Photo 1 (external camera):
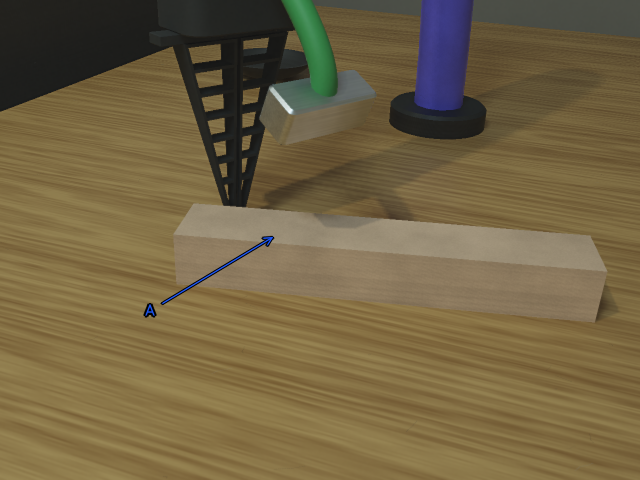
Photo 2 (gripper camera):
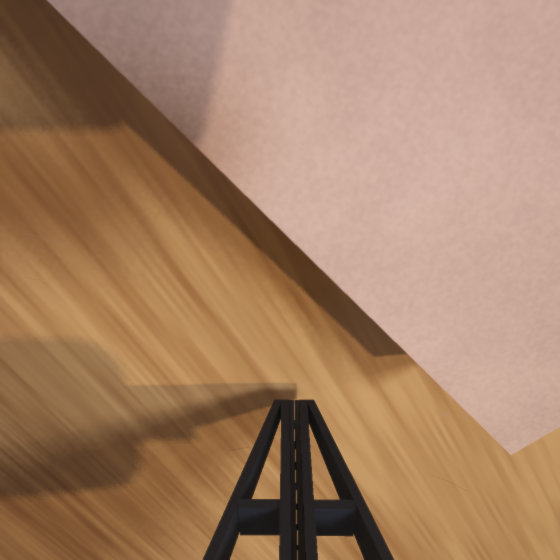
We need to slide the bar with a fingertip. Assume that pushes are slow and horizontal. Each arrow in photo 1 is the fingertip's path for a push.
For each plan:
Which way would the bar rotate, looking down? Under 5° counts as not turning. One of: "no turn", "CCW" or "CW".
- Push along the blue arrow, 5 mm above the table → CW
